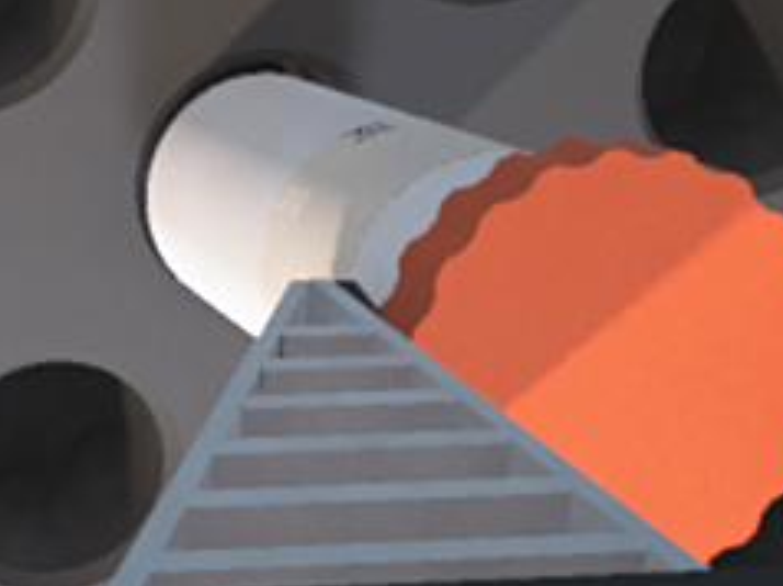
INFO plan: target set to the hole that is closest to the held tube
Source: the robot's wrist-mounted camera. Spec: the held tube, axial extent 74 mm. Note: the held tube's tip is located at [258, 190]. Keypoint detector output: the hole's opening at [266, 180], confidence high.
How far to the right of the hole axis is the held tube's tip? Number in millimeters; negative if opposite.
-2.4
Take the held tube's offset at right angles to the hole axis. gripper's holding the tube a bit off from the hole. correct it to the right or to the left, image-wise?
to the right
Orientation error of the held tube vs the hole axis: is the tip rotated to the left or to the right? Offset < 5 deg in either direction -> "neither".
neither
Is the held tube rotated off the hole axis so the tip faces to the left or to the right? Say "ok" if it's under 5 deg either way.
ok
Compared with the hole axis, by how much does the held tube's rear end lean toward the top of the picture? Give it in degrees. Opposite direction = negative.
5
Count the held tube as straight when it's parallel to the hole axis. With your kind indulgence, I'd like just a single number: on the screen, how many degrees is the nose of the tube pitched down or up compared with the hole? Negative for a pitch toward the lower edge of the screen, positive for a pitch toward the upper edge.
-5°
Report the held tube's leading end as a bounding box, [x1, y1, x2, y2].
[156, 85, 357, 292]
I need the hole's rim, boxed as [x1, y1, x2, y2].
[151, 65, 380, 291]
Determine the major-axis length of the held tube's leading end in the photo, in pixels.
212 px
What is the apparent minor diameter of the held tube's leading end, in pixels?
196 px
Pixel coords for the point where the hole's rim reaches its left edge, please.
[151, 183]
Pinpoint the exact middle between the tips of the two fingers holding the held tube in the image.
[558, 332]
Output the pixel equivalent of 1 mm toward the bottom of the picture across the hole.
7.8
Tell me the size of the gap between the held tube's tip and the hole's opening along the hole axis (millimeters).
4.1 mm
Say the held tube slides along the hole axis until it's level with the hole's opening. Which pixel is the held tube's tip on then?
[247, 180]
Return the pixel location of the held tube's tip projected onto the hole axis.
[277, 189]
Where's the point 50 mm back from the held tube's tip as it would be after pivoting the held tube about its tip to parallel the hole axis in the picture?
[432, 347]
